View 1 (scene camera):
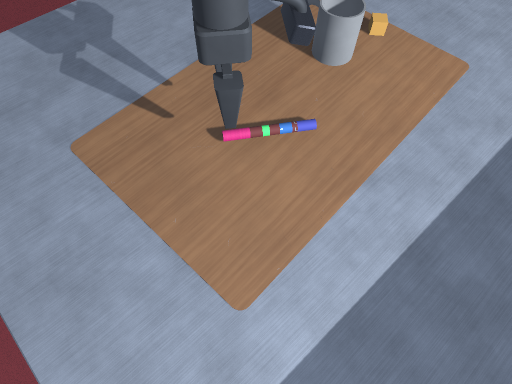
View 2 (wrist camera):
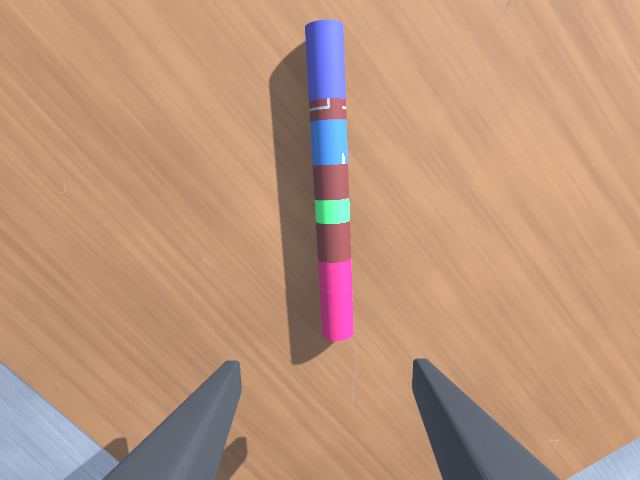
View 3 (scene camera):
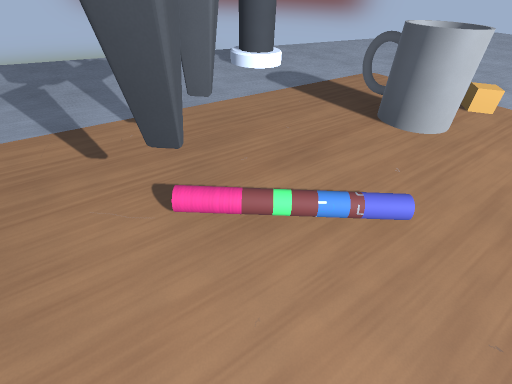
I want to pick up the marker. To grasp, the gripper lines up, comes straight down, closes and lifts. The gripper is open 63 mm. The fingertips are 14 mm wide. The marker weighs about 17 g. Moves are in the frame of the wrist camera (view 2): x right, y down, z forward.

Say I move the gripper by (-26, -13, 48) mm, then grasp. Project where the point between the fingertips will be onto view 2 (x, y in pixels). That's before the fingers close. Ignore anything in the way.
(272, 313)

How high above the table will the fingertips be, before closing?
8 mm

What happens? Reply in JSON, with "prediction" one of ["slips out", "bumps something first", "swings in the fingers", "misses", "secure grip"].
{"prediction": "bumps something first"}

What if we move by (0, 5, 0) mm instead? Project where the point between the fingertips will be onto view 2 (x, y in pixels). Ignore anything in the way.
(326, 387)
